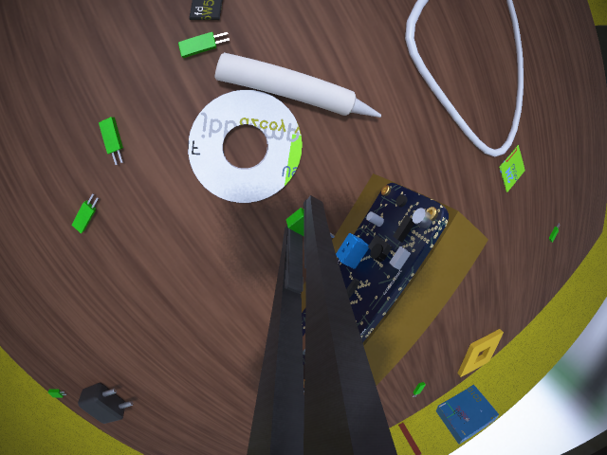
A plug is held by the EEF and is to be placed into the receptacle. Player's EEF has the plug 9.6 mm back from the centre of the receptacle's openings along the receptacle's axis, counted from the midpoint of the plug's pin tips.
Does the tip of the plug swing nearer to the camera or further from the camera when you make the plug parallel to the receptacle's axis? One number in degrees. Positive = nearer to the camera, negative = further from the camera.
21
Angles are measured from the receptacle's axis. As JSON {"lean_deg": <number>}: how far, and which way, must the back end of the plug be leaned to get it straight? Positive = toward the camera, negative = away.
{"lean_deg": -21}
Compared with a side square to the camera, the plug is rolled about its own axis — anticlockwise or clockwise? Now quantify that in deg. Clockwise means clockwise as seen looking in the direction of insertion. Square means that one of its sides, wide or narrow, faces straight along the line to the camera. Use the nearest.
Hard to tell from this view: probably between 40 degrees clockwise and 5 degrees anticlockwise. A closer look or another angle would help.
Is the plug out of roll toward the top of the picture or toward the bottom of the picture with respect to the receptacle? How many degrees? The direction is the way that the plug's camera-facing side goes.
Can't tell exactly from this view: somewhere between 7 degrees down and 52 degrees down. A closer look or another angle would help.
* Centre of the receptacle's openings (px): [345, 247]
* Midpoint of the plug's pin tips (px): [330, 238]
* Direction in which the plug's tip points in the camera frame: [0.63, 0.36, 0.69]
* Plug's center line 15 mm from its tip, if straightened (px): [302, 224]
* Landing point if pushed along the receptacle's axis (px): [346, 246]
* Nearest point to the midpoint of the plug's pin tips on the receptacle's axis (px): [329, 239]
